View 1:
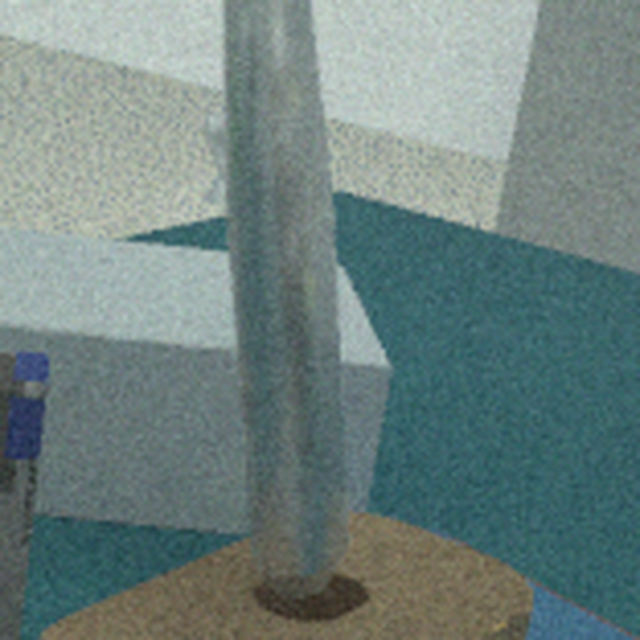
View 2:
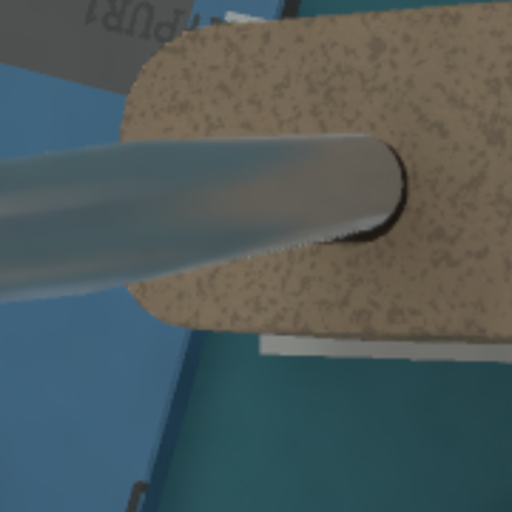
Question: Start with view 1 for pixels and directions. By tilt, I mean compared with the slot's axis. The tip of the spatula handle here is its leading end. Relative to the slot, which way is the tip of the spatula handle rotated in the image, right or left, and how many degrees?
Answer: Right, 12 degrees
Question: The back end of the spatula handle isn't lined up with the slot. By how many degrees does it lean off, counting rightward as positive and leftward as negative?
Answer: -12°
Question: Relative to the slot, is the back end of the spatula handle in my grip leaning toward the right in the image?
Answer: No
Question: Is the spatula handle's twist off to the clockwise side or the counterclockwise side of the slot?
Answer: counterclockwise
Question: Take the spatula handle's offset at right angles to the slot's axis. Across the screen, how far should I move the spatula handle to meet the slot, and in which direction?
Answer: 1 mm to the right
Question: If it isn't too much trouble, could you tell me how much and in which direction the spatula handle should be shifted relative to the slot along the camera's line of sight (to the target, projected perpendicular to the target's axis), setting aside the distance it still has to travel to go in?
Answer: 2 mm away from the camera
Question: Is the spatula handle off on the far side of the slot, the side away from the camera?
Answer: No
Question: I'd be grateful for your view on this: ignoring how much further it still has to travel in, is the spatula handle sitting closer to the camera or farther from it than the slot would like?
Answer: closer
